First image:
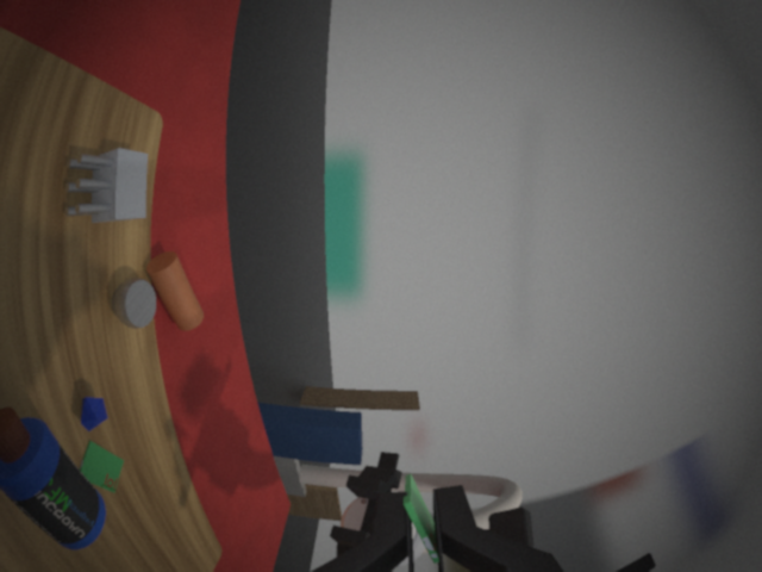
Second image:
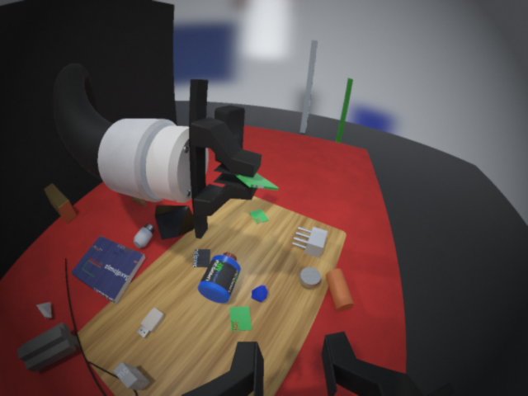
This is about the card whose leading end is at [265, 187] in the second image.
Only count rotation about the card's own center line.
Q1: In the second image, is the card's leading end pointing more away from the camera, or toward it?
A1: Toward
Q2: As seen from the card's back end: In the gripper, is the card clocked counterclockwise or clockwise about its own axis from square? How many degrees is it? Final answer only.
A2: Counterclockwise, 18.1°
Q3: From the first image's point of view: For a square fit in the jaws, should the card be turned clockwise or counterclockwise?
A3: Clockwise
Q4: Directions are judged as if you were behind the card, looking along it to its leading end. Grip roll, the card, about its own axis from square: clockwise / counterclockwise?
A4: Counterclockwise
